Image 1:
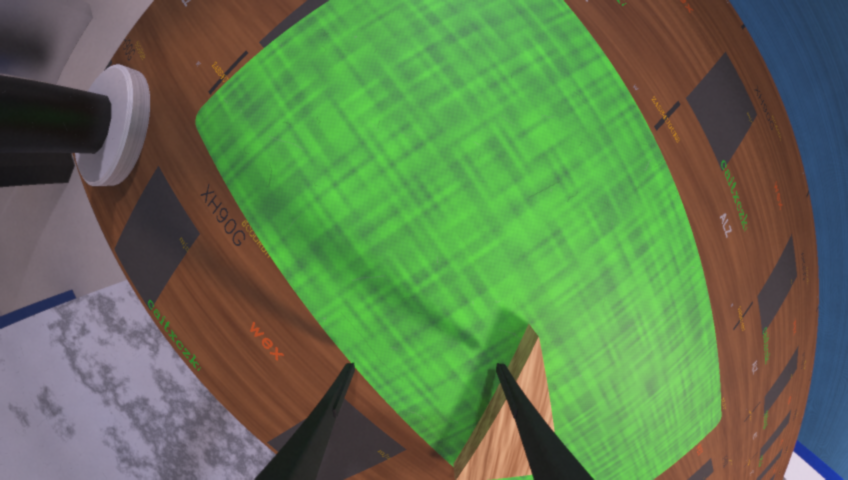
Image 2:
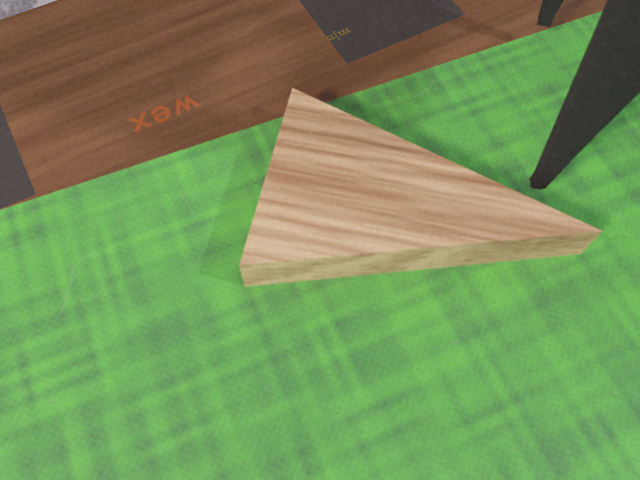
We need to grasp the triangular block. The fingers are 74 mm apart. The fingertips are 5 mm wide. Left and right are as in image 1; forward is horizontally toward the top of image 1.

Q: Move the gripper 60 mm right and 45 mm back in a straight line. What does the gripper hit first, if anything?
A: The triangular block
